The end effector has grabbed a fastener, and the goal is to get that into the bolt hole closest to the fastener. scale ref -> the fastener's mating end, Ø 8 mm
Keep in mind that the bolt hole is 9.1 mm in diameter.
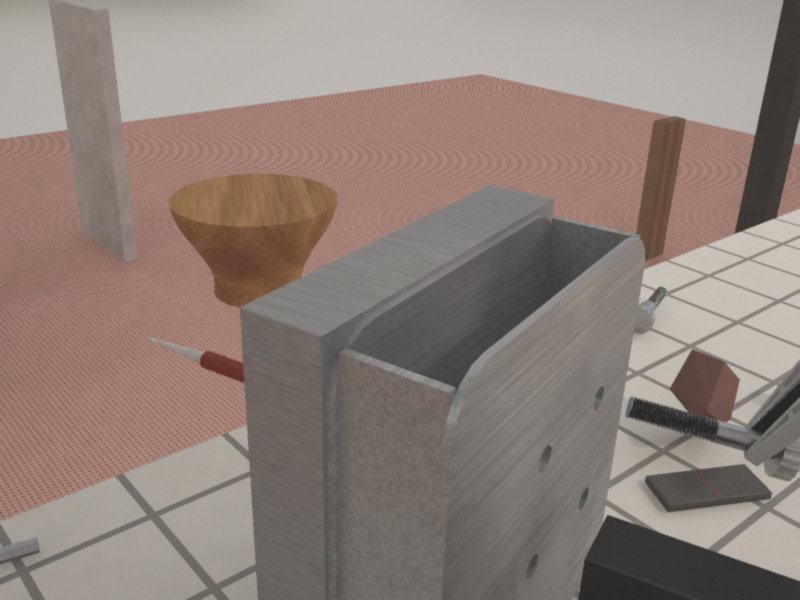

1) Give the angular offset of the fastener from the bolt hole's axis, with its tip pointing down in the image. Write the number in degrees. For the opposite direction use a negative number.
3
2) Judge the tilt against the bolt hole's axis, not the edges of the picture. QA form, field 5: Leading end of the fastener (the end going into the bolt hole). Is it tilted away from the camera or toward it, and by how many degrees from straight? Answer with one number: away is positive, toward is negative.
-23°
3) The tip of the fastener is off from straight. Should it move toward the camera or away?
away
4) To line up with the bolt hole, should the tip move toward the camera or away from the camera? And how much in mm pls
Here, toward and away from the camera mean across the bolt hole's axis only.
0.6 mm toward
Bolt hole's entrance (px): (598, 398)
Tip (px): (628, 406)
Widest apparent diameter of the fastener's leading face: 22 px
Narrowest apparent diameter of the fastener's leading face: 4 px
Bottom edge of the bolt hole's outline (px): (594, 411)
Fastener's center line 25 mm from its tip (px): (701, 427)
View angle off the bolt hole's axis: 75 deg
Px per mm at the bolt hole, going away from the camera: 0.8
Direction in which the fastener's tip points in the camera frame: [-0.96, -0.27, 0.12]
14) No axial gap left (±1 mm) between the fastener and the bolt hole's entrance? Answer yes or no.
No
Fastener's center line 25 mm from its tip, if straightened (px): (702, 431)
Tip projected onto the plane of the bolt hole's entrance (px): (599, 397)
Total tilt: 23 deg
